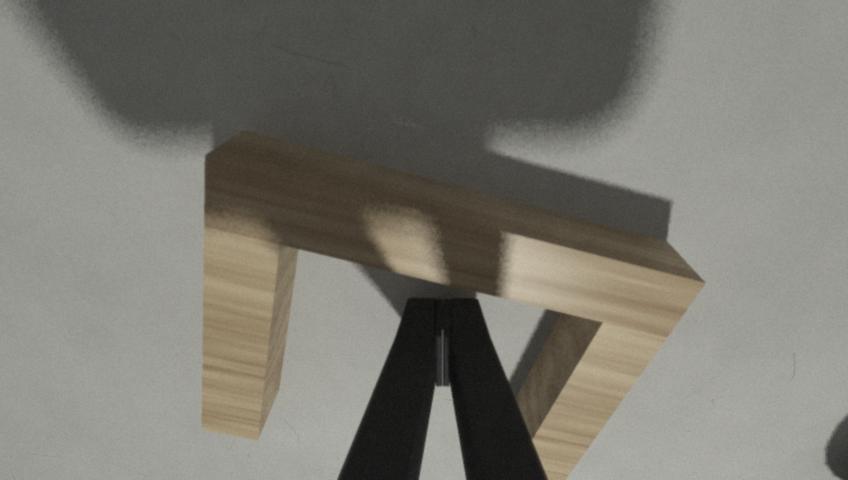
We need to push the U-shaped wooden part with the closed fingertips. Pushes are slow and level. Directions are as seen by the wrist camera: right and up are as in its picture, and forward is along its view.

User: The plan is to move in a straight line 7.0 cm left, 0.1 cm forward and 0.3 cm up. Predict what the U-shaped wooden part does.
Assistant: It slides along with almost no turn.
